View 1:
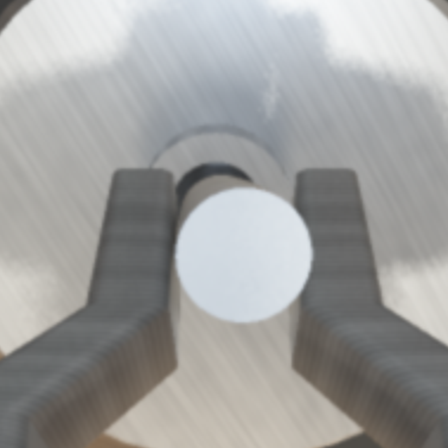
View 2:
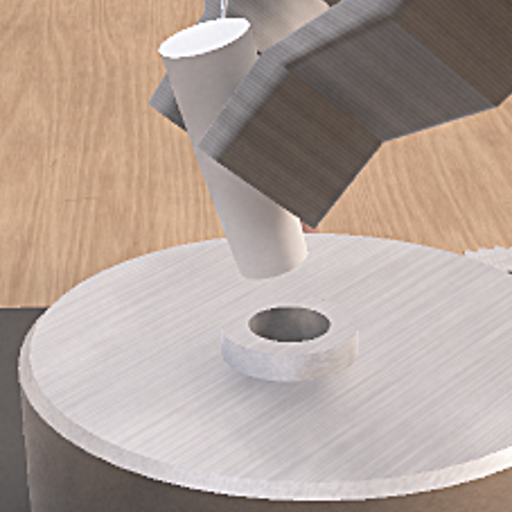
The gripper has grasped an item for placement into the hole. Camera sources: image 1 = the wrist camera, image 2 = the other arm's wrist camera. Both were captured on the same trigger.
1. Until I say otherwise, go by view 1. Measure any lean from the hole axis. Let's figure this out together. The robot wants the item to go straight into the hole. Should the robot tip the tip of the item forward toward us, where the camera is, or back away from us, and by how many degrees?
Forward toward us, 15.7 degrees.

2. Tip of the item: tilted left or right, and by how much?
Left by 3.7°

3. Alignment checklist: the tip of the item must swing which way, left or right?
right

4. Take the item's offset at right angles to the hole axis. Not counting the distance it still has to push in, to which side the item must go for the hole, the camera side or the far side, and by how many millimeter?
To the far side, 2.6 mm.

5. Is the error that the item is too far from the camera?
No

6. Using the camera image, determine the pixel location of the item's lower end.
(221, 215)

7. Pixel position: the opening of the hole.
(216, 203)

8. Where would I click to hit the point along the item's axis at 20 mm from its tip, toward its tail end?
(231, 233)

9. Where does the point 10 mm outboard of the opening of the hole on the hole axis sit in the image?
(214, 228)

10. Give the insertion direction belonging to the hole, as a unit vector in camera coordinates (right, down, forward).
[0.00, -0.28, 0.96]

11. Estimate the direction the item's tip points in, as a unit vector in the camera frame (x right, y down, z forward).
[-0.08, -0.01, 1.00]

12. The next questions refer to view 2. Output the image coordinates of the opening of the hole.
(289, 324)

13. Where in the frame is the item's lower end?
(273, 261)

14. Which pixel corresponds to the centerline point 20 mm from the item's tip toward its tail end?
(238, 148)

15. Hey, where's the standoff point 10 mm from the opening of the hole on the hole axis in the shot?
(289, 268)

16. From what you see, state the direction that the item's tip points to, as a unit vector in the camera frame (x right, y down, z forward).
[0.26, 0.79, 0.55]

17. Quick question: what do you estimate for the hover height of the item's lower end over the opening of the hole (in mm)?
11.2

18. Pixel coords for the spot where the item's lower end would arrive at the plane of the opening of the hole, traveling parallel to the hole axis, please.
(273, 324)

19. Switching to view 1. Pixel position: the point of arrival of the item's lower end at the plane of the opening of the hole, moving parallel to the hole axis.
(222, 188)

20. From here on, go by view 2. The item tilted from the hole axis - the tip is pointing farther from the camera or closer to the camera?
Farther

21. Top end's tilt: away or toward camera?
toward

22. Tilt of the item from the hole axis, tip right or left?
Right

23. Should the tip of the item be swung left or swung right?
It should be swung left.
